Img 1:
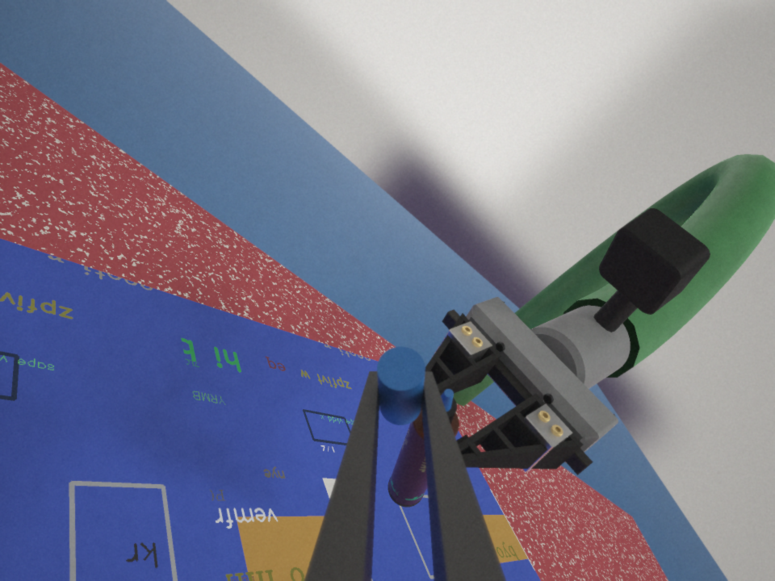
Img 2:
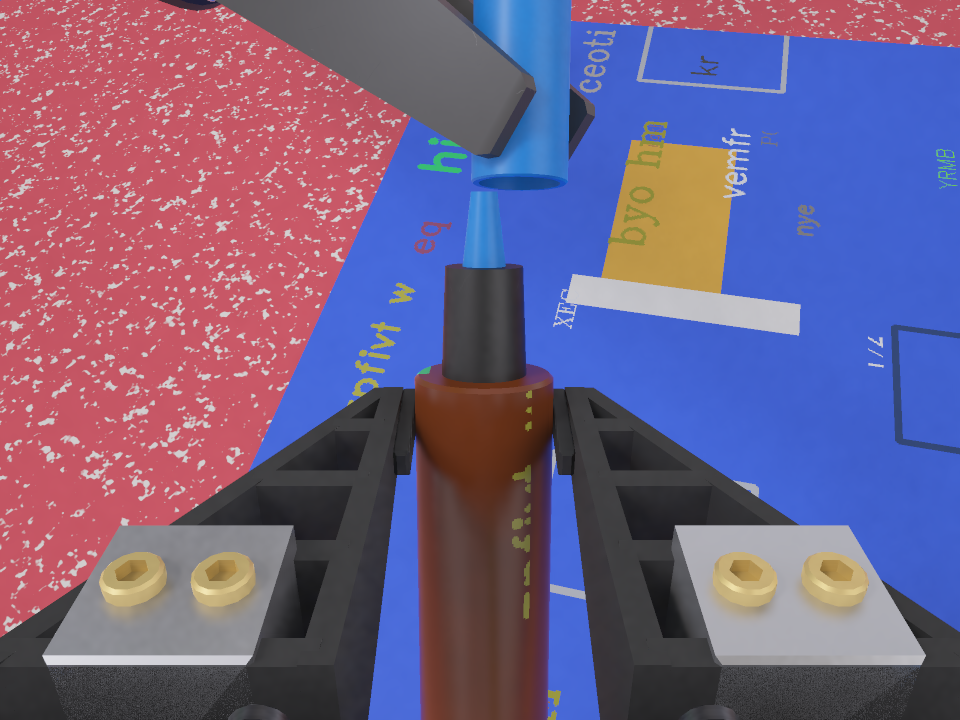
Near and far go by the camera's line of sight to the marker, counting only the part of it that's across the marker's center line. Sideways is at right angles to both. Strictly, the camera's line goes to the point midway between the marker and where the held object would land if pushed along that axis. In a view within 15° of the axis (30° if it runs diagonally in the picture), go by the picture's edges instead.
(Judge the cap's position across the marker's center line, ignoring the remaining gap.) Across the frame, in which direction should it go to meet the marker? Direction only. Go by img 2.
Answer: left
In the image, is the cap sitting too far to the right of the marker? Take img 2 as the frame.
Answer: Yes
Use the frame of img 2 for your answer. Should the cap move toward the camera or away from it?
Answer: toward
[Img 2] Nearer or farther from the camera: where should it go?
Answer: nearer
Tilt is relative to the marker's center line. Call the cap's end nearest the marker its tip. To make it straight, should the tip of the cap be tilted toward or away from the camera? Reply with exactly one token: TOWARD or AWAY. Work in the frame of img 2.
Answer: AWAY
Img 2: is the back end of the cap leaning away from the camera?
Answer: yes
